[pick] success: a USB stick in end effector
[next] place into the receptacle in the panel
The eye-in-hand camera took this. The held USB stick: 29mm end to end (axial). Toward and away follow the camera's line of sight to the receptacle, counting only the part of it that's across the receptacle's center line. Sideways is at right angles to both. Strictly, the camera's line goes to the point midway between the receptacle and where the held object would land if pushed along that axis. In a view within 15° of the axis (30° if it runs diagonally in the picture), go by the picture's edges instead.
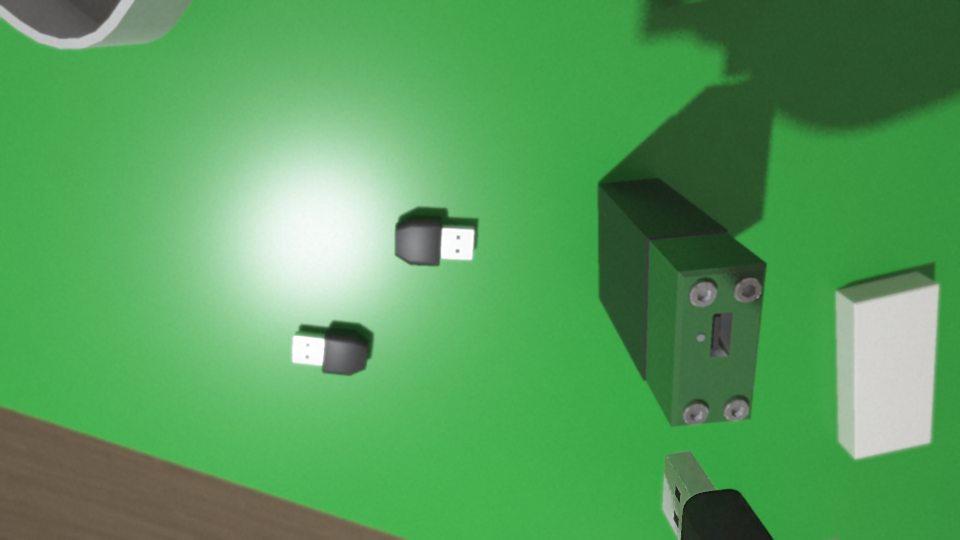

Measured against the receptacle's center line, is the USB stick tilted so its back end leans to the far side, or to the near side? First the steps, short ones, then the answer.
If it were straight, the USB stick would be seen about 45° from end-on
It's seen about 47° from end-on
Its back end leans 47 - 45 = 2° to the far side, so its leading end points to the near side
Final answer: far side
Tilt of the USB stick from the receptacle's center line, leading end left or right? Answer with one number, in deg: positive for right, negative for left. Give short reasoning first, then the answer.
Leading end at [676, 480]
10 mm back along its center line: [702, 525]
If it were straight, that would be at [698, 525]
The difference has a component of 3.4 px right
At about 6.51 px/mm, that's 3.4 / 6.51 = 0.5 mm
Its back end leans asin(0.5 / 10) = 3° that way, so its leading end points left
Final answer: -3
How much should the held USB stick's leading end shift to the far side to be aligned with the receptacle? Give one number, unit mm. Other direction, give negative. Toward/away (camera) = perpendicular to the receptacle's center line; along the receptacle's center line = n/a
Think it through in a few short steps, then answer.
Leading end at [676, 480], receptacle at [721, 335]
Gap along the axis ≈ 53.9 mm
Pushed straight in, it lands at [601, 330]
Its miss has a component of 66.4 px to the near side
Scale that way ≈ 3.41 px/mm
Offset = 66.4 / 3.41 = 19.5 mm
Final answer: 19.5
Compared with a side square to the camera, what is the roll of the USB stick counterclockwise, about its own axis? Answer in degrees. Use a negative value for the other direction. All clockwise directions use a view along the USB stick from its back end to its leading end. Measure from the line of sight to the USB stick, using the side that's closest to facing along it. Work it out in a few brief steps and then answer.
Across its leading end, its midline runs from [663, 482] to [688, 478]
Square to the camera, that would run from [664, 486] to [687, 473]
So it's rolled about 26° clockwise
Final answer: -26
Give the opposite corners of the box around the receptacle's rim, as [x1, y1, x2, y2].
[709, 311, 733, 357]
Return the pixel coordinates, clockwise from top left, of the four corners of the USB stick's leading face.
[664, 453], [690, 449], [687, 505], [661, 509]
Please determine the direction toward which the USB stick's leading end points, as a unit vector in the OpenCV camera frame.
[-0.11, -0.39, 0.92]
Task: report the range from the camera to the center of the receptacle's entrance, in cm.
16.8 cm
